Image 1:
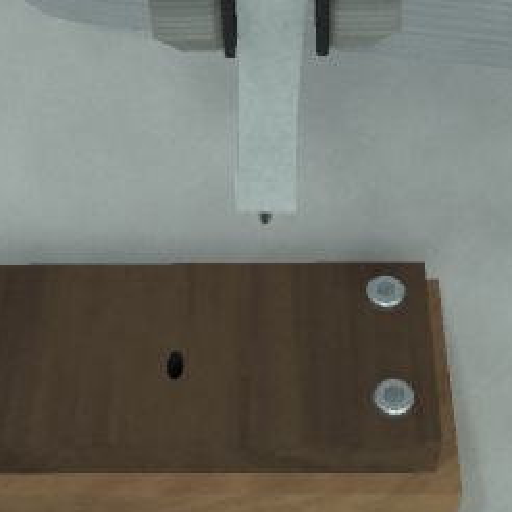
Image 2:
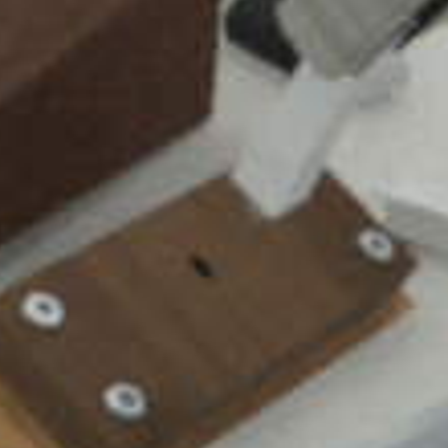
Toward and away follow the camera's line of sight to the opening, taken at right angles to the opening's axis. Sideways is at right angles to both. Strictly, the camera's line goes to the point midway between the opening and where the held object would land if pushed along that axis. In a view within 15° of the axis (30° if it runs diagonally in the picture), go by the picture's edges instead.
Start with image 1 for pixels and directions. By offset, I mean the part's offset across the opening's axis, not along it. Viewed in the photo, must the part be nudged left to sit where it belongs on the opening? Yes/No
Yes

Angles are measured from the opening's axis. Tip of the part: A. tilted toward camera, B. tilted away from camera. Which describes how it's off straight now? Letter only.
B

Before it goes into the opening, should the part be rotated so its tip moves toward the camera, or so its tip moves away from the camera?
It should be rotated so its tip moves toward the camera.

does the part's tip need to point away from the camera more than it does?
no

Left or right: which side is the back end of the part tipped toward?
Right

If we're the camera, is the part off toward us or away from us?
away from us

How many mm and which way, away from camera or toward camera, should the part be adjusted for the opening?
4 mm toward the camera.
